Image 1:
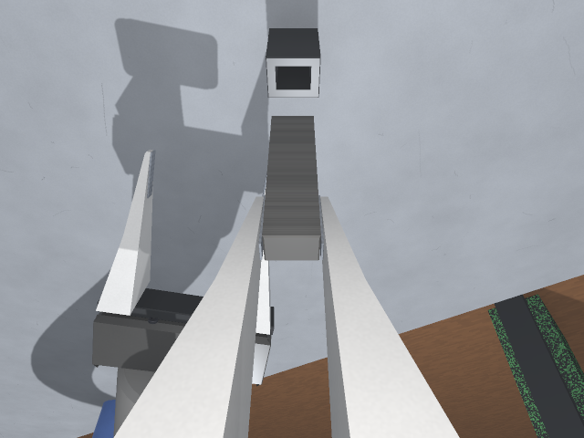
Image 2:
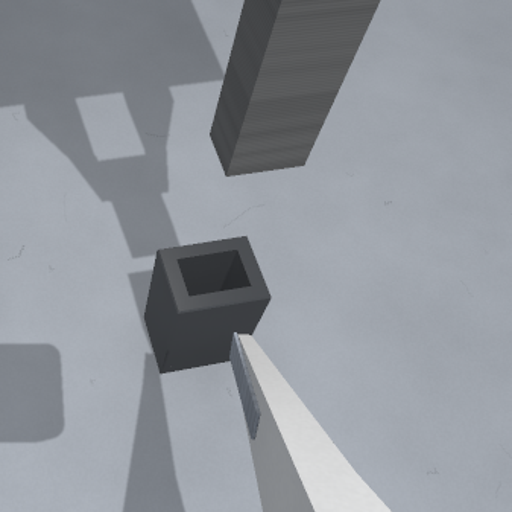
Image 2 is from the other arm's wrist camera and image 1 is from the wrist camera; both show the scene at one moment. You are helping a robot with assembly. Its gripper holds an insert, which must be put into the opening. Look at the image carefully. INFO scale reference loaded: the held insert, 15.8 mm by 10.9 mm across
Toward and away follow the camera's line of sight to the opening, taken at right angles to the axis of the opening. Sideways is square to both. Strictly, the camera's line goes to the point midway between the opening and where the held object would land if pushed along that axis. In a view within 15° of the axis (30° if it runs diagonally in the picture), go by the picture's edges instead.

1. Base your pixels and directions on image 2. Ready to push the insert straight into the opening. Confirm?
Yes. It's lined up and straight, so guide it straight in.
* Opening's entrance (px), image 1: (293, 78)
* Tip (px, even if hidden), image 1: (292, 127)
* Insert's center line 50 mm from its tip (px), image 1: (291, 223)
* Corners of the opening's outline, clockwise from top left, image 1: (275, 66), (311, 66), (310, 90), (276, 90)
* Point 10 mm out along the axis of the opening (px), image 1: (293, 89)
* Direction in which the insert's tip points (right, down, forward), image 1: [0.00, -0.73, 0.69]
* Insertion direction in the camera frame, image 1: [0.00, -0.72, 0.69]
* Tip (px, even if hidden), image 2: (255, 152)
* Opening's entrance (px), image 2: (213, 272)
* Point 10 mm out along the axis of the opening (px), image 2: (222, 248)
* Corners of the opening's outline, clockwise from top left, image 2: (176, 259), (237, 249), (251, 286), (189, 296)
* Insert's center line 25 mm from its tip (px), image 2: (297, 34)
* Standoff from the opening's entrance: 41 mm
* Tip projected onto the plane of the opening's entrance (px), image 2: (213, 272)
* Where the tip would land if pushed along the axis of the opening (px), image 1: (293, 78)
